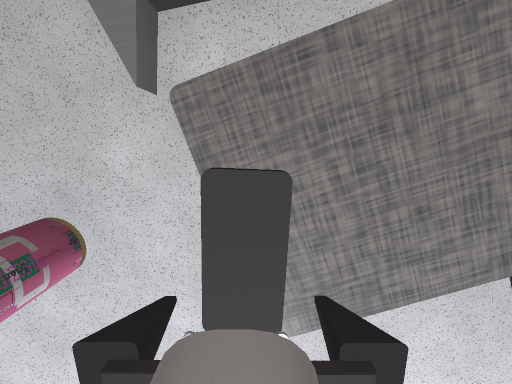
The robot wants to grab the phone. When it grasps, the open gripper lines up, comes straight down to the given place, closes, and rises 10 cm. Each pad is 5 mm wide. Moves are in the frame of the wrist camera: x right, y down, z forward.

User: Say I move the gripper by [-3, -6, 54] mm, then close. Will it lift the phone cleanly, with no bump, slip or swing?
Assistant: No

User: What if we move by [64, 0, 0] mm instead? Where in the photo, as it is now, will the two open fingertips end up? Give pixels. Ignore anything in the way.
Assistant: [283, 298] and [422, 298]

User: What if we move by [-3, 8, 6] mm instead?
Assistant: [175, 307] and [307, 307]

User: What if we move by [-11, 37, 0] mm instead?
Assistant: [158, 361] and [295, 362]
